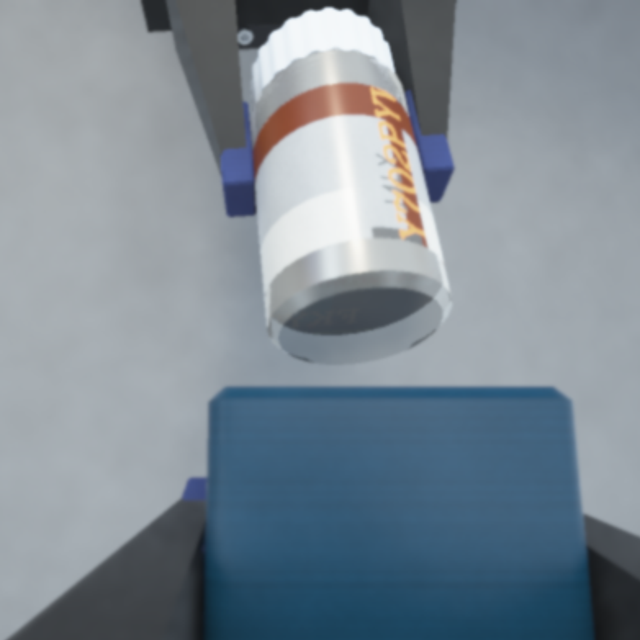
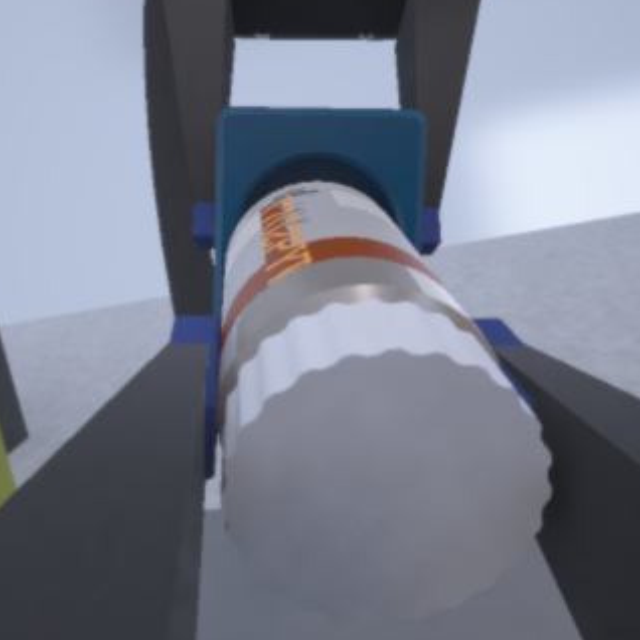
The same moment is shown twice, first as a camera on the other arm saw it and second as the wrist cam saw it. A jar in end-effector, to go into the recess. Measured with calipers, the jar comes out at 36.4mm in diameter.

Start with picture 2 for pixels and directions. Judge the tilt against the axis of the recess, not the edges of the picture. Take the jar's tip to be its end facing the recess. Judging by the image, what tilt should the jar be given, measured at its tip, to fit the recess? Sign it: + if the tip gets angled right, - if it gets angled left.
4.3°
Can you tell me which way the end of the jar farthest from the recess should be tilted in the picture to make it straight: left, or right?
Left
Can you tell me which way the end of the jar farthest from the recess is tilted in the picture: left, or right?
Right
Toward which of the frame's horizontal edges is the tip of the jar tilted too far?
Toward the top edge
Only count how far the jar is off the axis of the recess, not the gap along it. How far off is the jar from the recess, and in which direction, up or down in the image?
3.6 mm down
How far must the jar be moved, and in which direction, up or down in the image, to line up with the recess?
3.6 mm up
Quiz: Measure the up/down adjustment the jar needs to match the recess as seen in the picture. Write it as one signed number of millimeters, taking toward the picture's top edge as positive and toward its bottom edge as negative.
+3.6 mm
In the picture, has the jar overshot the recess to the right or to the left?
It has overshot to the left.
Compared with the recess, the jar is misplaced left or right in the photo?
Left
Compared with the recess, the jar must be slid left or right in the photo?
Right
